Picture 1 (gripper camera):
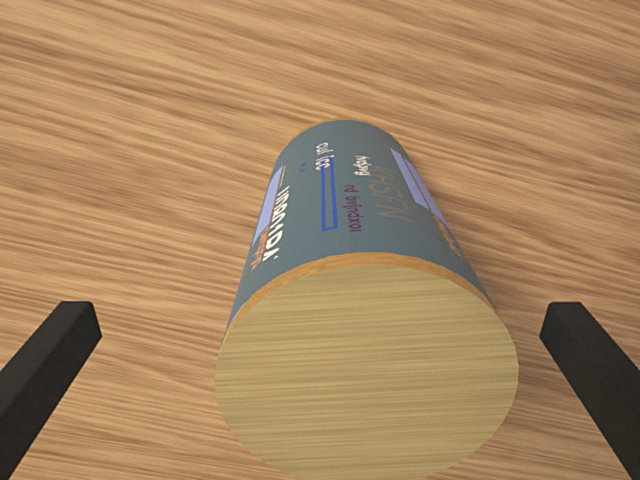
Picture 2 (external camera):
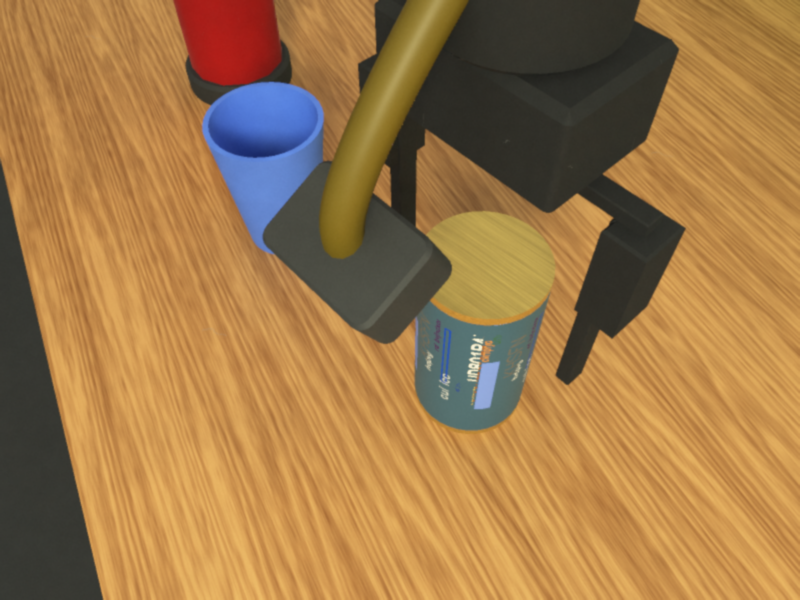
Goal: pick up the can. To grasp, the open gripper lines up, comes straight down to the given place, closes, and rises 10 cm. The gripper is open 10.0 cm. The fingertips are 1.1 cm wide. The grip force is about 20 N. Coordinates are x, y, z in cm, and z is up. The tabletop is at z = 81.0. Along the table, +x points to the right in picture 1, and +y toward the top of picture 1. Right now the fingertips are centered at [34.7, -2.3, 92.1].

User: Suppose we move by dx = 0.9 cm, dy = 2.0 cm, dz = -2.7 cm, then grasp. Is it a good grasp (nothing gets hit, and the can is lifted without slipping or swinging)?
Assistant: No

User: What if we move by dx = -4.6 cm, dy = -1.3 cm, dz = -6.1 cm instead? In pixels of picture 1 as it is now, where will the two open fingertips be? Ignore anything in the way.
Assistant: [55, 241] and [332, 241]

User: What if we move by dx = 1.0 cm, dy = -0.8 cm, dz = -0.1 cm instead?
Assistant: [153, 341] and [573, 342]

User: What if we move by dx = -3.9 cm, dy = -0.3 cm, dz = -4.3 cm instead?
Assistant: [39, 238] and [356, 238]

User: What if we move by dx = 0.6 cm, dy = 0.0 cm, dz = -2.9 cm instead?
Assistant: [163, 253] and [516, 253]
